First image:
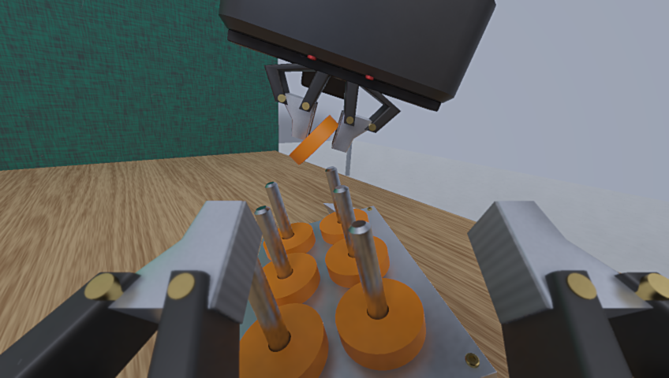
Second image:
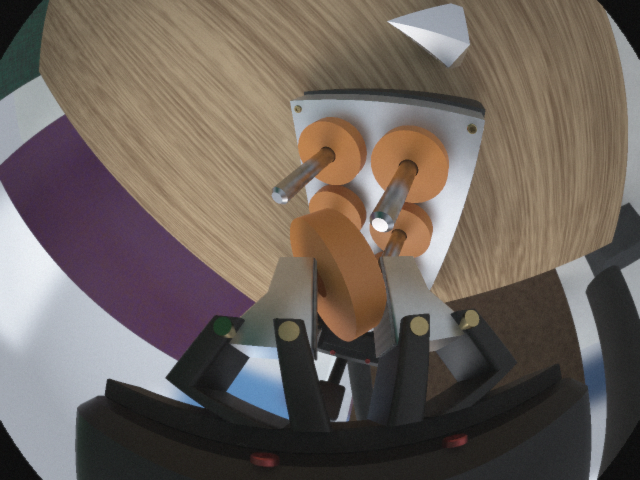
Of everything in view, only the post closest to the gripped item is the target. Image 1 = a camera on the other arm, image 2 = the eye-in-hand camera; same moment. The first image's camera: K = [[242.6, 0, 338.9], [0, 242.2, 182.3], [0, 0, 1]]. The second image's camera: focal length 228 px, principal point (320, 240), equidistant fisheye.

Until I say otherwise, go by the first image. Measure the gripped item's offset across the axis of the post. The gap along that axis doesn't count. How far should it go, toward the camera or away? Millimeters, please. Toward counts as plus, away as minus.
-5 mm
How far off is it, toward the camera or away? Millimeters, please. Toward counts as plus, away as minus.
+5 mm
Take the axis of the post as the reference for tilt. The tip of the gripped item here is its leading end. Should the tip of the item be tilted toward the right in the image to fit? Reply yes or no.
no
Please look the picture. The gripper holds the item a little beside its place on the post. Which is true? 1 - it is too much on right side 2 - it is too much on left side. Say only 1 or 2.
2
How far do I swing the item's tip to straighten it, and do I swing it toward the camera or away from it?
5°, away from the camera
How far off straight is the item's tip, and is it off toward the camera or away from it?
5°, toward the camera
